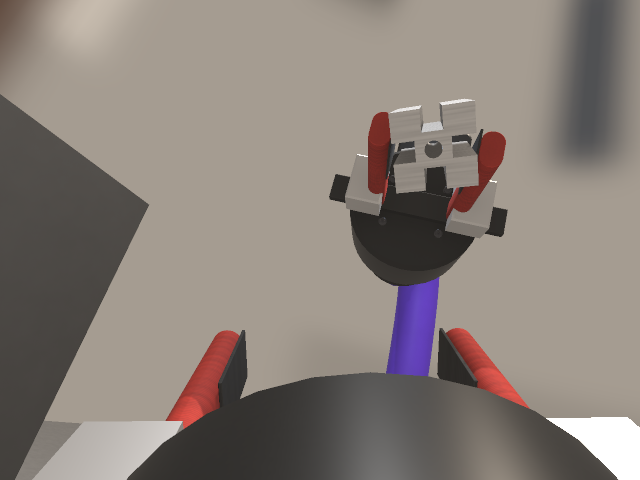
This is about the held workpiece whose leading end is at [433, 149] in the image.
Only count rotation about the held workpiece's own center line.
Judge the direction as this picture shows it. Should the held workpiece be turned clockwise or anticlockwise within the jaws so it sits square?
Clockwise
